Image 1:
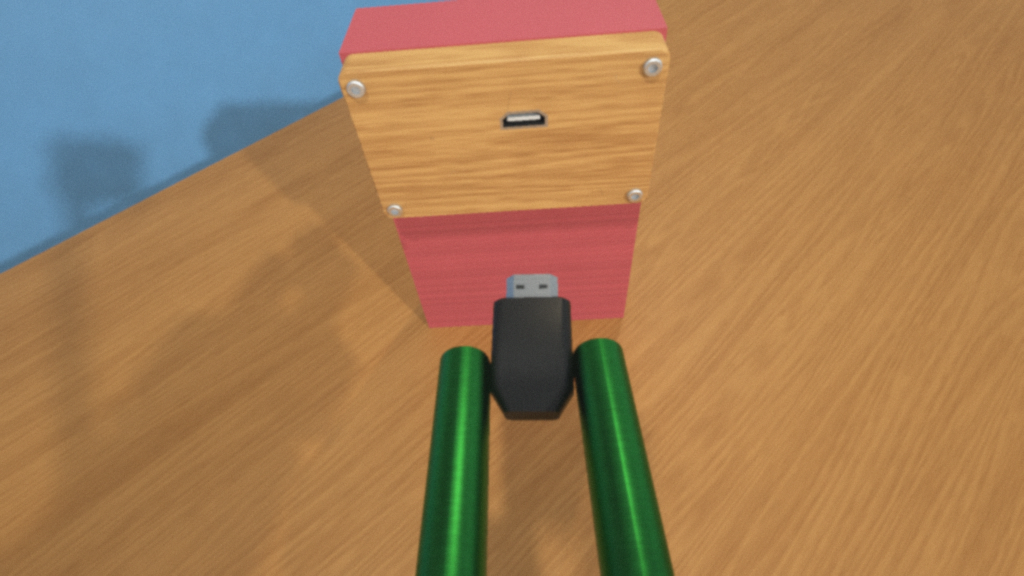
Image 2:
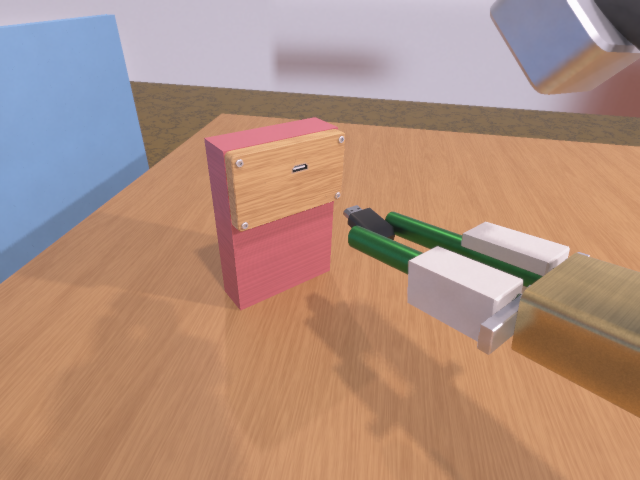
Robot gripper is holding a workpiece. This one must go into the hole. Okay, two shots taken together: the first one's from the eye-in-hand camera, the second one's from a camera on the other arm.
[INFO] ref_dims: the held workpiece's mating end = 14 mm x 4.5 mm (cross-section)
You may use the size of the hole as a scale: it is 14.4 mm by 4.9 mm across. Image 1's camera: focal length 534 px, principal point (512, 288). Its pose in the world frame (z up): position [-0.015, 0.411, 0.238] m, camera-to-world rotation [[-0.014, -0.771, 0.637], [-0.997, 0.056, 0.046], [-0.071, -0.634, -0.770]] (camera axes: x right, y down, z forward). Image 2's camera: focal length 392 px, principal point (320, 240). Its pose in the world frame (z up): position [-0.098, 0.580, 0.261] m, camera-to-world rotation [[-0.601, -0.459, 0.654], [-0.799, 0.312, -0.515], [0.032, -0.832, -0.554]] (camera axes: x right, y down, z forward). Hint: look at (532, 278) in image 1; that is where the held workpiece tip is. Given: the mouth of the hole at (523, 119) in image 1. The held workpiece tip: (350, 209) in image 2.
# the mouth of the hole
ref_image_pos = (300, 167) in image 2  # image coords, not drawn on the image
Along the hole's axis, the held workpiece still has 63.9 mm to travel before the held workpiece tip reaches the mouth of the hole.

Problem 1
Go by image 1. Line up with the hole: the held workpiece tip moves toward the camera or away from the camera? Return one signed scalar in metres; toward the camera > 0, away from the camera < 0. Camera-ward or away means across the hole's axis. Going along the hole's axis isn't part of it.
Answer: 0.0083
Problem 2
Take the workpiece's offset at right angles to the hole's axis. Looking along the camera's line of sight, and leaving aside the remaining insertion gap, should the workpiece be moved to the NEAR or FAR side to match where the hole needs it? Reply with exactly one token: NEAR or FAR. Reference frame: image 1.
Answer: NEAR
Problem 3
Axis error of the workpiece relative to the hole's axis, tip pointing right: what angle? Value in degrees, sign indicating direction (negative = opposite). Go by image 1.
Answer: 2
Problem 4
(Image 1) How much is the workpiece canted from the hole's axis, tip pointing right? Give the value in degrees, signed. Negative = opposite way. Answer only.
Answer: 2
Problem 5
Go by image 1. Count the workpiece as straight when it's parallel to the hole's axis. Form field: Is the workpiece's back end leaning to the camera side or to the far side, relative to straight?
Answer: The back end leans 7° to the far side.
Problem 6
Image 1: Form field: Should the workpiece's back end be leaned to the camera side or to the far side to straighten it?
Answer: The back end should be leaned 7° to the camera side.
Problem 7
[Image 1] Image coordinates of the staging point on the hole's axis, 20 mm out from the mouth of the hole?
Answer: (525, 155)
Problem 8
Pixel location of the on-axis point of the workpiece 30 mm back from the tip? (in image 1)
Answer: (532, 380)
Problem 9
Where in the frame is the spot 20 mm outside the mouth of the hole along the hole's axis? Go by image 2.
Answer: (314, 176)
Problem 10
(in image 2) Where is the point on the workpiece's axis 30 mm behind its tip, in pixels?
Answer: (378, 232)
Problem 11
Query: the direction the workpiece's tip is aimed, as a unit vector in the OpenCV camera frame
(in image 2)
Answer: [-0.56, -0.58, 0.60]
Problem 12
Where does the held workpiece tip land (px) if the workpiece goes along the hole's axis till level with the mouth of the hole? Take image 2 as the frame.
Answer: (300, 177)
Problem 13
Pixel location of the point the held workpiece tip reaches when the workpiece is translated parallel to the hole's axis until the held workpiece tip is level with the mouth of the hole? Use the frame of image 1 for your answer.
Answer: (525, 140)
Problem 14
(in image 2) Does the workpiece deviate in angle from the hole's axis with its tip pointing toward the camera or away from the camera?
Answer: Toward
